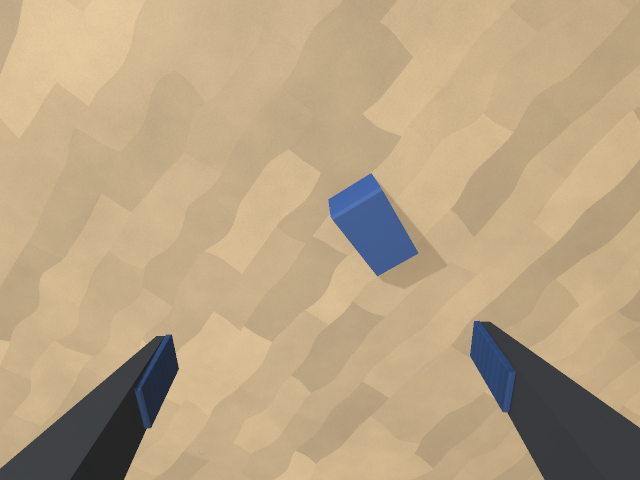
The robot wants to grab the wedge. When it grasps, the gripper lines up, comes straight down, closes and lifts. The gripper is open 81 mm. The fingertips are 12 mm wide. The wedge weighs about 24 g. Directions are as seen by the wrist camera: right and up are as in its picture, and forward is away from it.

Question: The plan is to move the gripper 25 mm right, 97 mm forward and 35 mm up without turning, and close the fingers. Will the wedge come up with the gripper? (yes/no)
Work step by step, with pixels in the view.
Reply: Open fingertips: (292, 231) and (448, 225)
Their height above the table: 19 mm
Way in: clear.
The fingers overlap it by 10 mm from their tips.
They meet a corner or a slope.
That's too steep for friction to hold.
Answer: no
